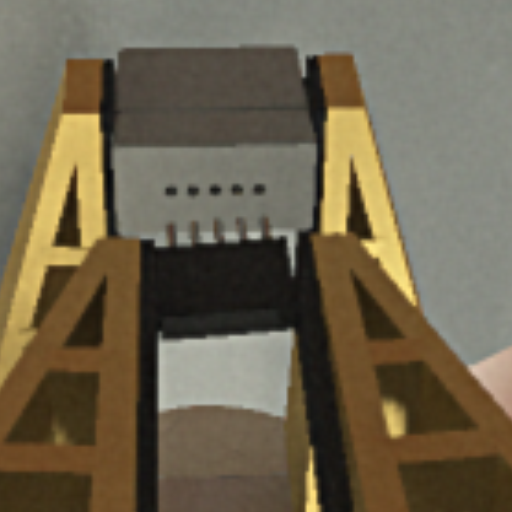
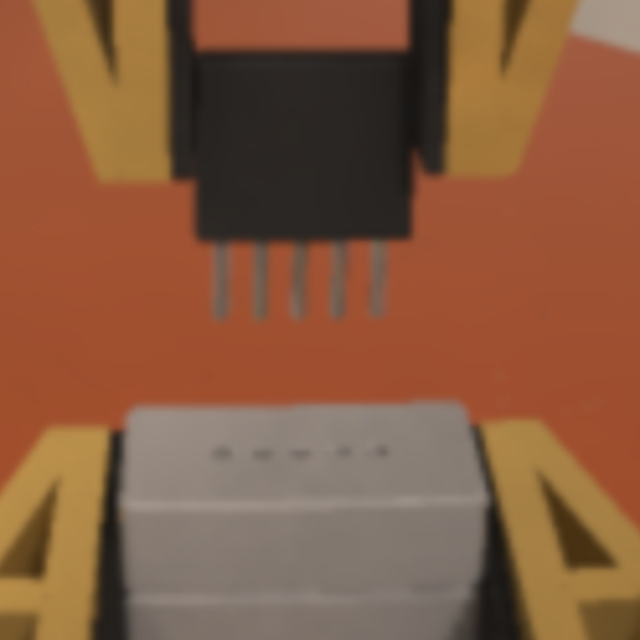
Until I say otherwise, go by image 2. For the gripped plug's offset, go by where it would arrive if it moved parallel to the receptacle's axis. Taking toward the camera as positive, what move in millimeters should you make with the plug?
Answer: 2.1 mm
